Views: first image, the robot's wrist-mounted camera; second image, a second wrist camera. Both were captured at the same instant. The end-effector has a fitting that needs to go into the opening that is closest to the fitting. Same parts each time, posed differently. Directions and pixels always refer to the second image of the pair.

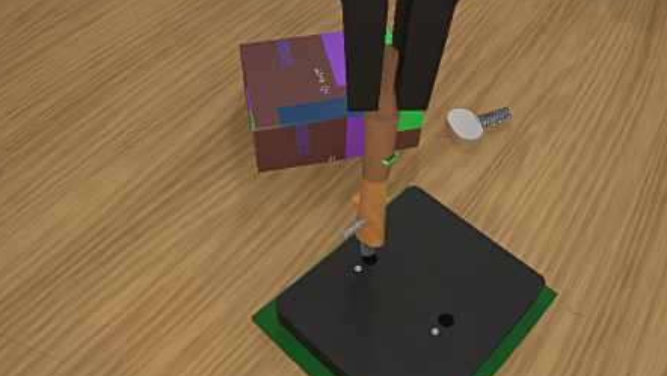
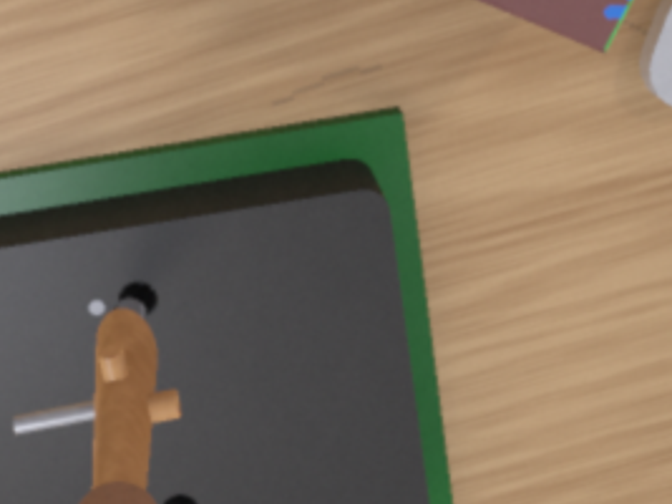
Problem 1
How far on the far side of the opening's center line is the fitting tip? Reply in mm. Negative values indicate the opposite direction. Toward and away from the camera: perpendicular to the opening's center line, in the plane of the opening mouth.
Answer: -0.6
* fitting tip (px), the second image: [129, 313]
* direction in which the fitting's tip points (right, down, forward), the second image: [-0.05, -0.19, 0.98]
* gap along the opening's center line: 4.8 mm

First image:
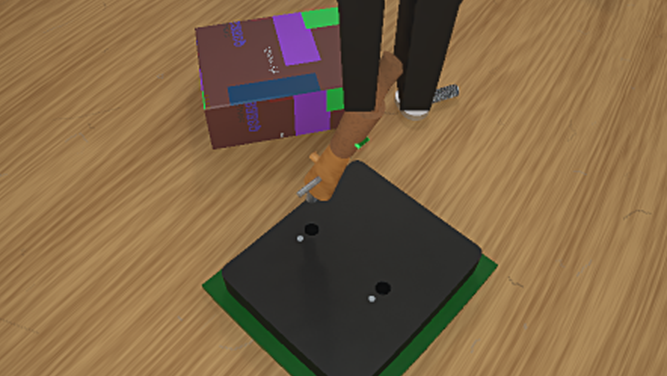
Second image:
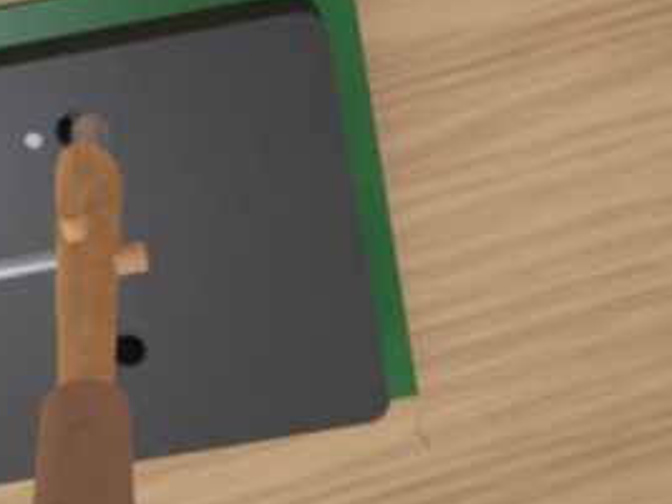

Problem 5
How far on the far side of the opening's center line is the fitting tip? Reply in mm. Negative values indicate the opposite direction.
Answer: -5.5
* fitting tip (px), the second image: [90, 128]
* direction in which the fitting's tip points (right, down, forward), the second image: [-0.09, -0.52, 0.85]
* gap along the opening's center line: 11.1 mm

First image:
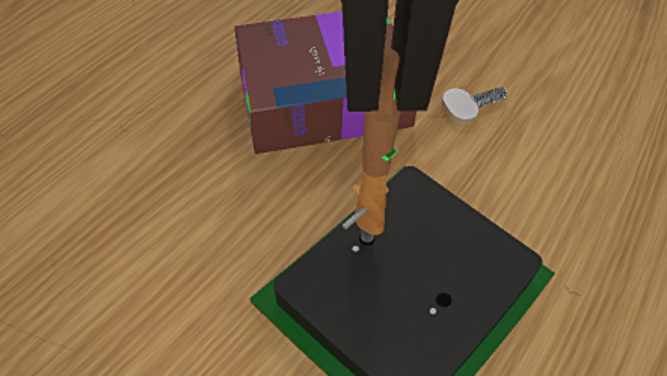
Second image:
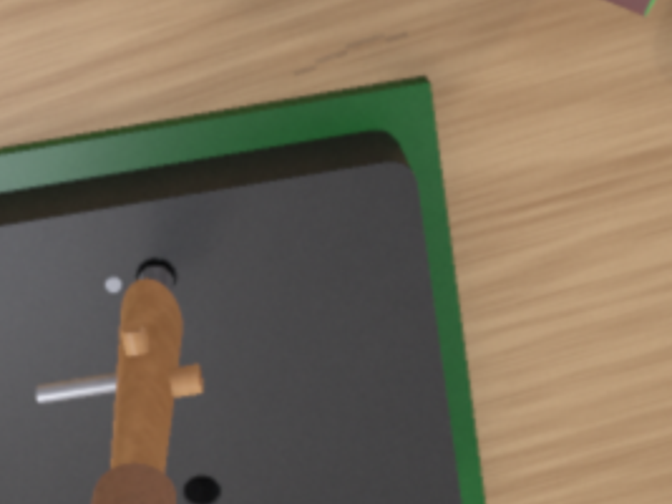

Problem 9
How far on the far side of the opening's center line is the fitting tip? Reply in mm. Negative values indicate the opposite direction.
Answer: 0.0
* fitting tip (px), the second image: [155, 281]
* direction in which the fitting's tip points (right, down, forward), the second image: [0.00, -0.25, 0.97]
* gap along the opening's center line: 1.2 mm

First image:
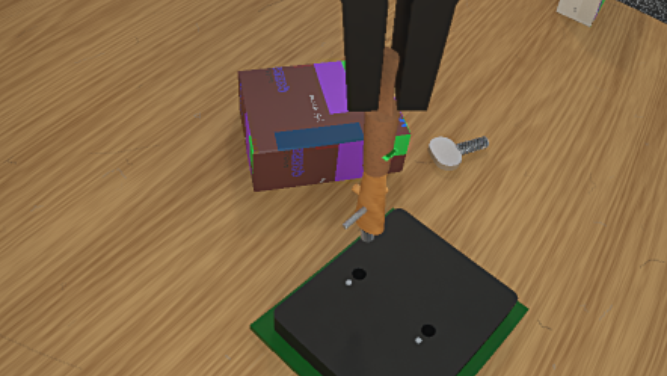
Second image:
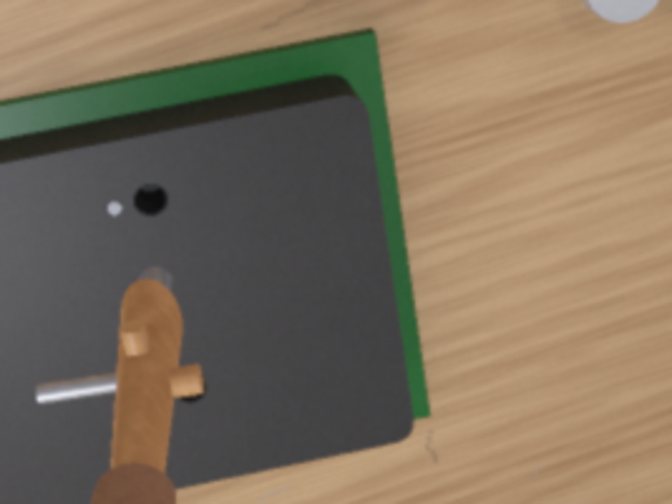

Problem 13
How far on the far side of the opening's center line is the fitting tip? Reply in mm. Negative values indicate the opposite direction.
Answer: 0.0
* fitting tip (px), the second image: [155, 281]
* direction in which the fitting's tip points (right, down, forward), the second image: [0.00, -0.25, 0.97]
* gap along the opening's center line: 24.6 mm

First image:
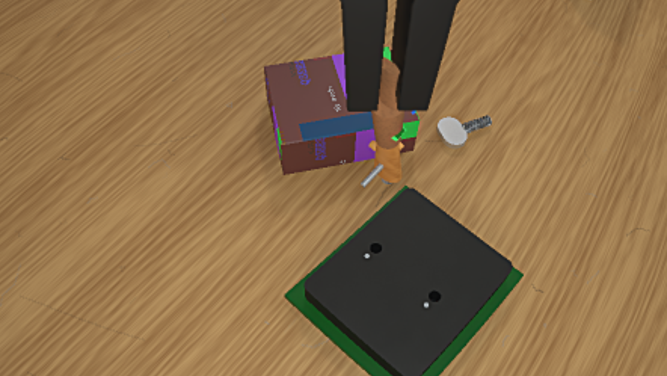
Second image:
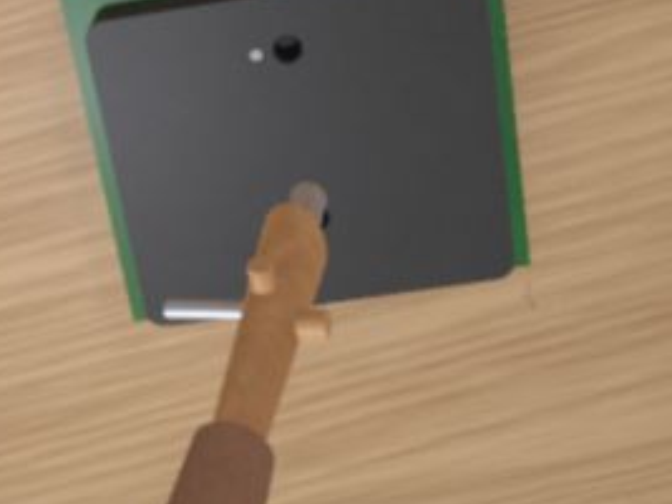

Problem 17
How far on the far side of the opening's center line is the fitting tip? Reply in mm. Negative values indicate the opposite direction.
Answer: 0.1
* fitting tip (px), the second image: [308, 196]
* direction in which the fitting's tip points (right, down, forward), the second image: [0.26, -0.42, 0.87]
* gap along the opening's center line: 54.4 mm

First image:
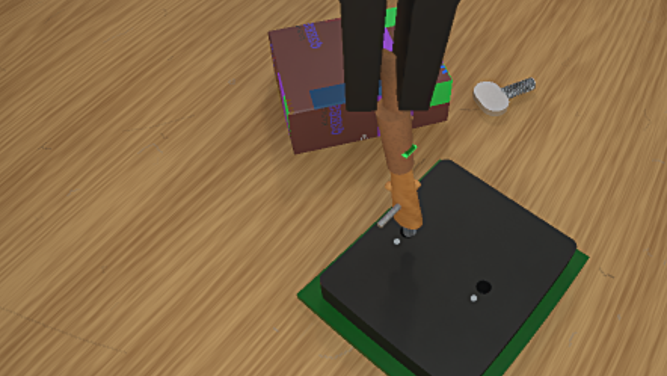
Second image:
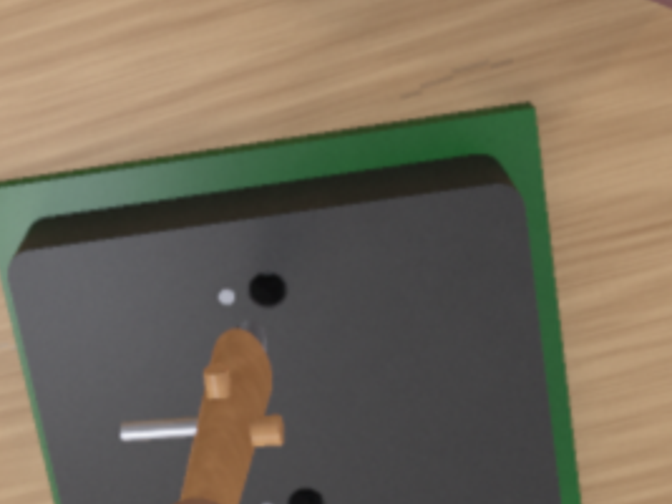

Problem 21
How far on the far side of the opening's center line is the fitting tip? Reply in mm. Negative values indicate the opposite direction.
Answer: 3.0
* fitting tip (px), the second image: [250, 335]
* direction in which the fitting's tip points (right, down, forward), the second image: [0.16, -0.16, 0.97]
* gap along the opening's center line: 6.3 mm
